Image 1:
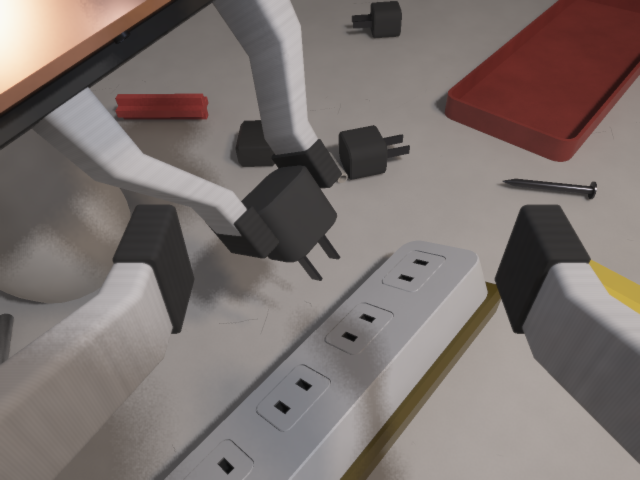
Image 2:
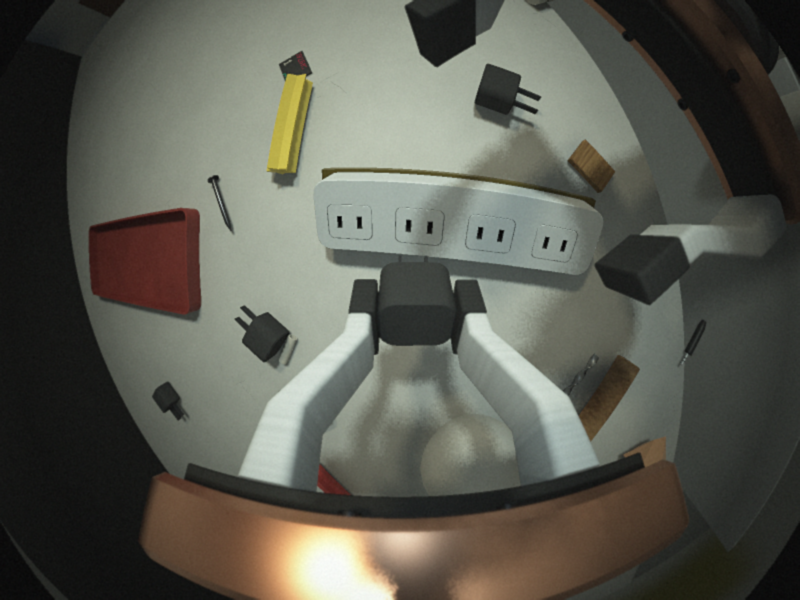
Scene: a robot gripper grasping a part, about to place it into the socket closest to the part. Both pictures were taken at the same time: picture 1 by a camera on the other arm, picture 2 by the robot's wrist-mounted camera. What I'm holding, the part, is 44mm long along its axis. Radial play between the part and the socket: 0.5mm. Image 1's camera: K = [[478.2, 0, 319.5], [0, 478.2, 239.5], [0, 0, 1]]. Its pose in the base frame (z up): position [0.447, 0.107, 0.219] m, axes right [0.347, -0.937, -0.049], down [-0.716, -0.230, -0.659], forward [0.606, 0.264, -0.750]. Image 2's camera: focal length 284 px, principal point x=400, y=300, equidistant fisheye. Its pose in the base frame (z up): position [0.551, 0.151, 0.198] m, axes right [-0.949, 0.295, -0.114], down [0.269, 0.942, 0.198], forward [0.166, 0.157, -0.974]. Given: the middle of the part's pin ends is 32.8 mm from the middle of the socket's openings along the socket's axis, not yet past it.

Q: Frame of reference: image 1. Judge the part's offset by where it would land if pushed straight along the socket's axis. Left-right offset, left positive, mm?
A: 2.3 mm
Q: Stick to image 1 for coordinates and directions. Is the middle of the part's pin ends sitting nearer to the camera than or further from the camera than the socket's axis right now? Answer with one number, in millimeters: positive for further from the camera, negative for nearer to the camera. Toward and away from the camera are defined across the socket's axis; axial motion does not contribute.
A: 4.3
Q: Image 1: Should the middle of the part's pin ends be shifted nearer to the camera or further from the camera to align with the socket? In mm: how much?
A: nearer, 4.3 mm
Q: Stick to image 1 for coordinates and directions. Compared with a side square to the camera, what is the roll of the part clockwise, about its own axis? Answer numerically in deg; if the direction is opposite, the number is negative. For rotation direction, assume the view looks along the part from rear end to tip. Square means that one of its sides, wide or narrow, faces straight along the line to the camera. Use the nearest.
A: -26
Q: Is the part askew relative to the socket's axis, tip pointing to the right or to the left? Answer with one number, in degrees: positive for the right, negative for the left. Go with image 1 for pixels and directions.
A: 10
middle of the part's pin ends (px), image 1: x=326, y=268
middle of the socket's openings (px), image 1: x=358, y=327
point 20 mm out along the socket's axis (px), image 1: x=344, y=294
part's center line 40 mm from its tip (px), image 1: x=274, y=197
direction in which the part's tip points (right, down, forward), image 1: [0.52, 0.72, 0.46]
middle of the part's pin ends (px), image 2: x=412, y=260
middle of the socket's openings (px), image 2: x=419, y=226
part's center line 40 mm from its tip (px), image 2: x=416, y=318
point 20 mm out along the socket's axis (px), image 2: x=416, y=240
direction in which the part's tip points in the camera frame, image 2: [0.00, -0.68, 0.73]
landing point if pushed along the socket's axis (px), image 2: x=418, y=234
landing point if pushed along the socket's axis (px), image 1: x=351, y=323
